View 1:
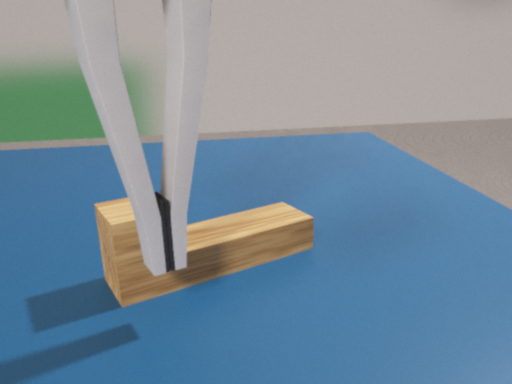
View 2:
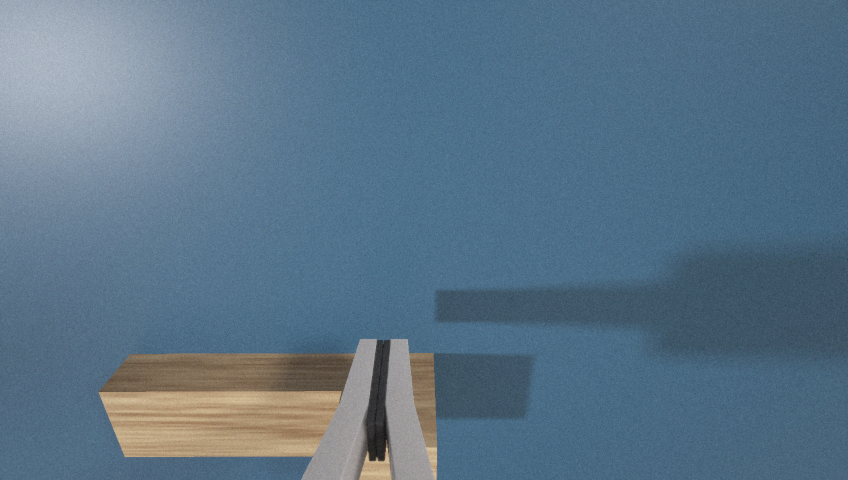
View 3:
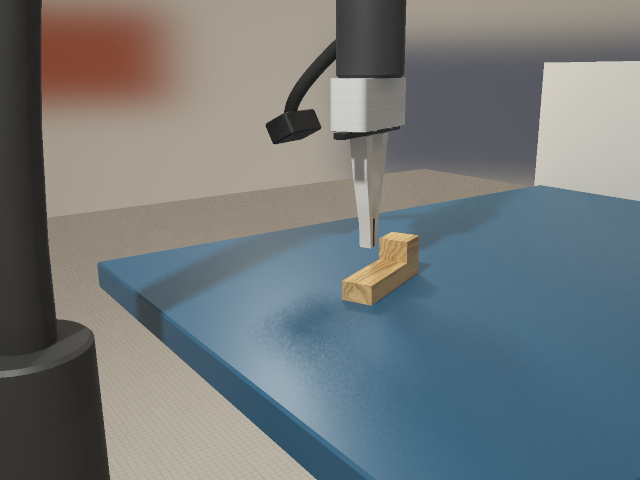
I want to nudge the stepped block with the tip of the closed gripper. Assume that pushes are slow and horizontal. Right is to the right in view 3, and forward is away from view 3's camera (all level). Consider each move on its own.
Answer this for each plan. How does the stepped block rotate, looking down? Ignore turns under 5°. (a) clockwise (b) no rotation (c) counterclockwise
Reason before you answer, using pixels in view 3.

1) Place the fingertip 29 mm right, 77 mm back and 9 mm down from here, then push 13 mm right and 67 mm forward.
Center of mass: (386, 269)
Path: (406, 279) to (410, 257)
Looking along the push, its line passes 21 mm right of the center of mass.
Pushing on the right turns it counterclockwise.
Answer: c

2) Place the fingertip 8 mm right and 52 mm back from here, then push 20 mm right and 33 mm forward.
Center of mass: (386, 269)
Path: (380, 260) to (398, 250)
The line of the push goes through the center of mass.
That leaves almost no lever to turn it.
Answer: b

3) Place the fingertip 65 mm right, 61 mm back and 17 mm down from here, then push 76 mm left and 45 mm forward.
Center of mass: (386, 269)
Path: (443, 281) to (358, 267)
Looking along the push, its line passes 9 mm right of the center of mass.
Pushing on the right turns it counterclockwise.
Answer: c

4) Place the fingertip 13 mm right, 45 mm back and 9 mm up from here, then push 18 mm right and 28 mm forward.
Center of mass: (386, 269)
Path: (385, 250) to (400, 242)
The line of the push goes through the center of mass.
That leaves almost no lever to turn it.
Answer: b

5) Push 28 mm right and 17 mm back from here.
Center of mass: (386, 269)
Path: (368, 246) to (398, 250)
Looking along the push, its line passes 28 mm left of the center of mass.
Pushing on the left turns it clockwise.
Answer: a

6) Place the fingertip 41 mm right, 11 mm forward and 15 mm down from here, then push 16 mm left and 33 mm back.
Center of mass: (386, 269)
Path: (406, 257) to (394, 266)
The line of the push goes through the center of mass.
That leaves almost no lever to turn it.
Answer: b
